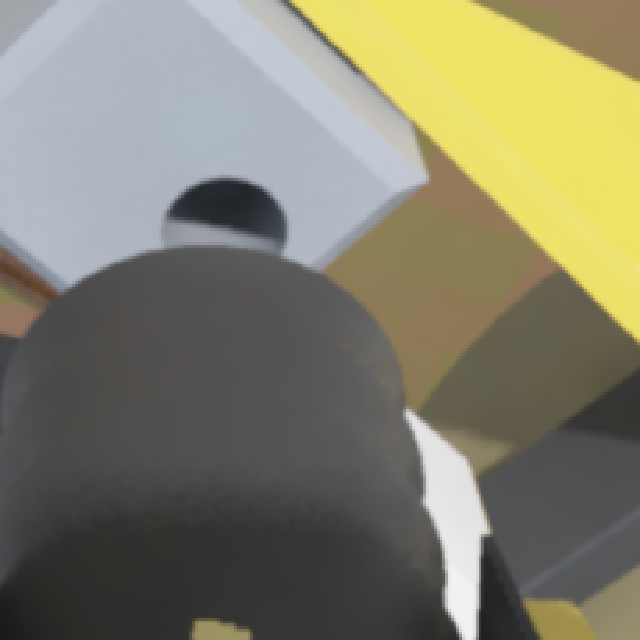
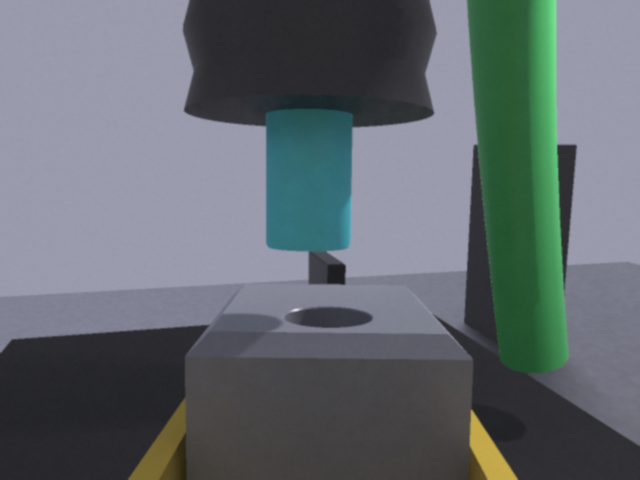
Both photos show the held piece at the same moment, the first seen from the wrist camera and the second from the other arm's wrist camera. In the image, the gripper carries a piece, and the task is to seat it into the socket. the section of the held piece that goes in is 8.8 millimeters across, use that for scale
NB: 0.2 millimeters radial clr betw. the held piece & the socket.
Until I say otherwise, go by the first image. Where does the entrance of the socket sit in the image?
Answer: (224, 234)

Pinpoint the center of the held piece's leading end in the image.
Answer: (198, 299)

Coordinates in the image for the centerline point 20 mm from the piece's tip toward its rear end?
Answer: (206, 489)

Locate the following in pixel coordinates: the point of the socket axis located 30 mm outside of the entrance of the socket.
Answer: (244, 508)

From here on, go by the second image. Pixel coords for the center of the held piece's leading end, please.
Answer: (308, 246)

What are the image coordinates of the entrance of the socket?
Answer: (327, 316)

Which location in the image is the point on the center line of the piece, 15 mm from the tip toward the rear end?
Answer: (309, 99)

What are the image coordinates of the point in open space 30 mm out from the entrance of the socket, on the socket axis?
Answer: (331, 17)

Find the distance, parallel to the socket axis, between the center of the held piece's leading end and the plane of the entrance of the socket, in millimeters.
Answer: 7 mm

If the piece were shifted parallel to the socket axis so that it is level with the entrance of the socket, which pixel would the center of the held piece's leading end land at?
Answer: (307, 314)

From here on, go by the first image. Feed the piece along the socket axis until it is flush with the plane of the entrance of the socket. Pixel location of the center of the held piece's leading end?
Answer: (196, 246)

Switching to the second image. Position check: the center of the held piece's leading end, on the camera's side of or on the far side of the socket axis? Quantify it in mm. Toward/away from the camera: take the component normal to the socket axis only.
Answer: 1 mm to the far side

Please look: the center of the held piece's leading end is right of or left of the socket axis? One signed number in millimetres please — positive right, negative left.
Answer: -2

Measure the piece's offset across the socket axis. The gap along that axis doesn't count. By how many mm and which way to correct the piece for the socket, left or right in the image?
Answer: 2 mm right
